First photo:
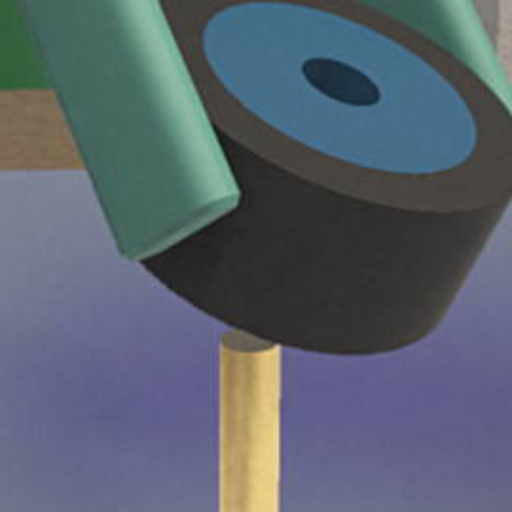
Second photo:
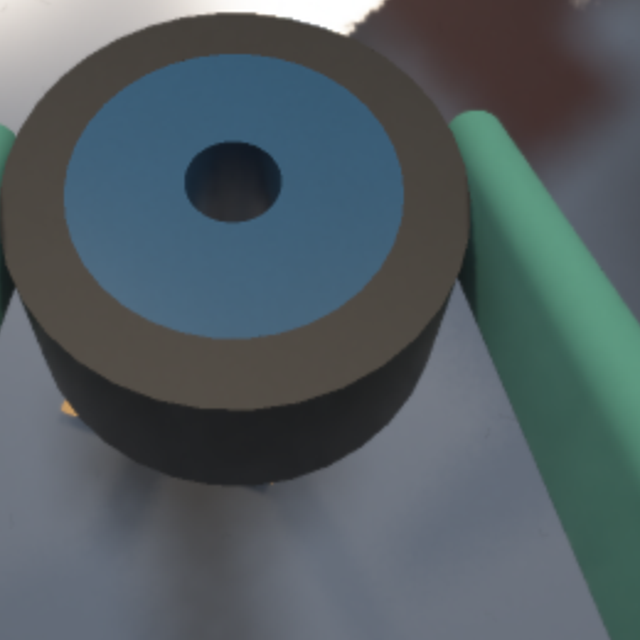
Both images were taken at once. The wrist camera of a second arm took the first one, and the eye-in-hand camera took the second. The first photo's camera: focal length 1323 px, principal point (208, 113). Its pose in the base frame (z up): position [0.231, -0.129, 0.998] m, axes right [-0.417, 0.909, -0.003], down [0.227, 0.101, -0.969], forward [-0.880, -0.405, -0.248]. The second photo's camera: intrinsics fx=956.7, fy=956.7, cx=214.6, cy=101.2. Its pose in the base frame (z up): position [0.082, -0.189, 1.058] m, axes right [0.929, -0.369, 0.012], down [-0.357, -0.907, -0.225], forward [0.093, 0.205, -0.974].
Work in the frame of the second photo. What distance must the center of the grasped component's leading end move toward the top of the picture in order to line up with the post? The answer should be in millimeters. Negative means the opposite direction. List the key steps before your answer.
Leading end at (235, 283), post at (198, 355)
Gap along the axis ≈ 19.7 mm
Pushed straight on, it lands at (230, 289)
Its miss has a component of 65.8 px toward the top of the picture
Scale that way ≈ 7.54 px/mm
Offset = 65.8 / 7.54 = 8.7 mm
Final answer: -8.7
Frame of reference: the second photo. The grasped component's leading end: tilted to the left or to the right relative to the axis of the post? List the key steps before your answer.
Leading end at (235, 283)
20 mm back along its center line: (233, 189)
If it were straight, that would be at (242, 275)
The difference has a component of 7.9 px to the left
At about 10.13 px/mm, that's 7.9 / 10.13 = 0.8 mm
Its rear end leans asin(0.8 / 20) = 2° that way, so its leading end points to the right
Final answer: right
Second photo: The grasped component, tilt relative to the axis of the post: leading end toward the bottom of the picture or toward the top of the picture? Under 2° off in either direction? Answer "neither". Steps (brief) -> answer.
Leading end at (235, 283)
20 mm back along its center line: (233, 189)
If it were straight, that would be at (242, 275)
The difference has a component of 88.3 px toward the top of the picture
At about 10.18 px/mm, that's 88.3 / 10.18 = 8.7 mm
Its rear end leans asin(8.7 / 20) = 26° that way, so its leading end points toward the bottom of the picture
Final answer: down
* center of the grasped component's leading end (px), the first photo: (275, 223)
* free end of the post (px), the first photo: (249, 340)
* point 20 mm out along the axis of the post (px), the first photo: (250, 197)
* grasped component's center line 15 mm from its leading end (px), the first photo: (320, 126)
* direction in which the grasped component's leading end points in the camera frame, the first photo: [-0.33, 0.80, 0.50]
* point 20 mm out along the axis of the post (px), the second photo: (197, 361)
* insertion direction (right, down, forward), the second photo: [-0.01, 0.22, 0.97]
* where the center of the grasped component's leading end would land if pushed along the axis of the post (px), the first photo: (274, 370)
